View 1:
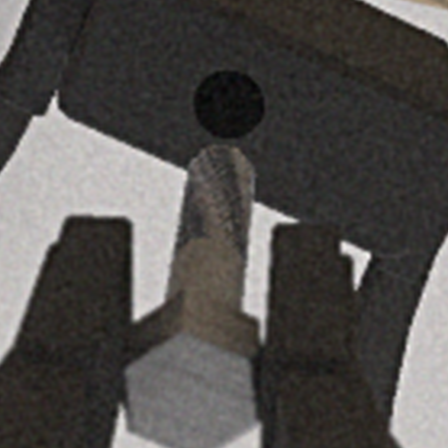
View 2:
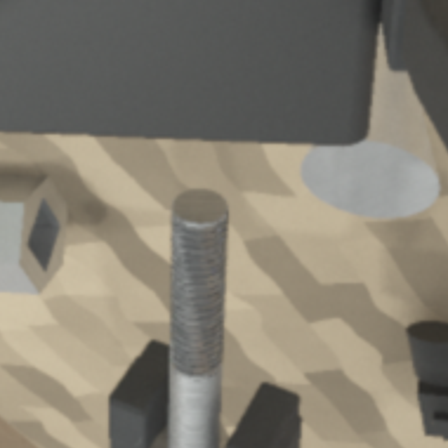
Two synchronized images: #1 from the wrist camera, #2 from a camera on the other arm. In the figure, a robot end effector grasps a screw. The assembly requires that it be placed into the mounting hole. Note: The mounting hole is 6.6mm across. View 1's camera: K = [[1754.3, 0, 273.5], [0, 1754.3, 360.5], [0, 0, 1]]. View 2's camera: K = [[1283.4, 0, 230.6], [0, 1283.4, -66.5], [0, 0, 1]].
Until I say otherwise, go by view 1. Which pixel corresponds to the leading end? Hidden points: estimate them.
[221, 175]
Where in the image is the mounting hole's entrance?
[228, 104]
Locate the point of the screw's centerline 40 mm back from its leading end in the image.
[192, 386]
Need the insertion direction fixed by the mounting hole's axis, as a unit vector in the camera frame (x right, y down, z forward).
[0.02, -0.45, 0.89]
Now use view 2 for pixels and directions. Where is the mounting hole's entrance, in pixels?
[213, 97]
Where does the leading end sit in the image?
[200, 205]
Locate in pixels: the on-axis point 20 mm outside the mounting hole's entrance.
[208, 253]
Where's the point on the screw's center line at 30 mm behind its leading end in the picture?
[194, 415]
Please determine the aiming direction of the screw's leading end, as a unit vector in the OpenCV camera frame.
[0.03, -0.88, -0.47]
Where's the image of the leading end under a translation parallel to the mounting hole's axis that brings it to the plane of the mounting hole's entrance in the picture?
[202, 111]
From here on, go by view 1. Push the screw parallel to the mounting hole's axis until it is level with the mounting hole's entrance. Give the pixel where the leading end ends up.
[227, 131]
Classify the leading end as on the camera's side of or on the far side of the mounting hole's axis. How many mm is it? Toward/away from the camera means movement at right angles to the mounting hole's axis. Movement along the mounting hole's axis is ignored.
far side, 2.5 mm
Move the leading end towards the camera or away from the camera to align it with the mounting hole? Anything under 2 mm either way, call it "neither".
towards
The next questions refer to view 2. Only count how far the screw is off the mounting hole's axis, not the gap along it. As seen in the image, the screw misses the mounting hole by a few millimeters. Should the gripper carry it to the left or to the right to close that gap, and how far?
To the right, 1.0 mm
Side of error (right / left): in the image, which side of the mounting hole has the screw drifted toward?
Left
